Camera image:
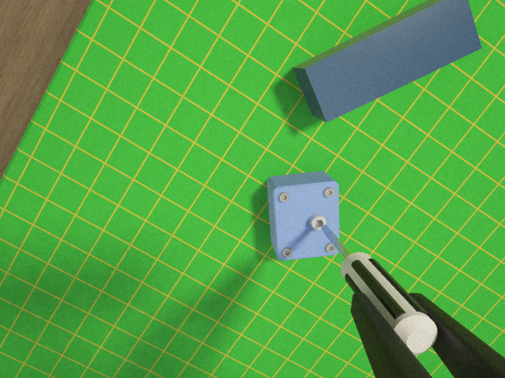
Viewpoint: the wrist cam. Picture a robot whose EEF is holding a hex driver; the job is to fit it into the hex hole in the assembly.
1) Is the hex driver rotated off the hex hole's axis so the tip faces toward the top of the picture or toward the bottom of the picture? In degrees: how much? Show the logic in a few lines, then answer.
Tip at (324,227)
50 mm back along its center line: (358,268)
If it were straight, that would be at (358,274)
The difference has a component of 5.2 px toward the top of the picture
At about 2.27 px/mm, that's 5.2 / 2.27 = 2.3 mm
Its tail end leans asin(2.3 / 50) = 3° that way, so its tip points toward the bottom of the picture
So: 3 degrees down

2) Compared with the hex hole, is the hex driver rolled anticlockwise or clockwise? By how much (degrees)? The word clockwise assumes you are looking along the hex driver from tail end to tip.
Unclear from this view: probably between 37 degrees clockwise and 2 degrees clockwise. I'd look again from closer, or from another side.

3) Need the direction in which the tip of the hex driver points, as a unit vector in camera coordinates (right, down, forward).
[-0.03, -0.25, 0.97]

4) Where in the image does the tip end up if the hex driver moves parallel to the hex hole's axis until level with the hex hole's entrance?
(320,223)

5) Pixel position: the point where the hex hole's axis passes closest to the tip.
(322,228)
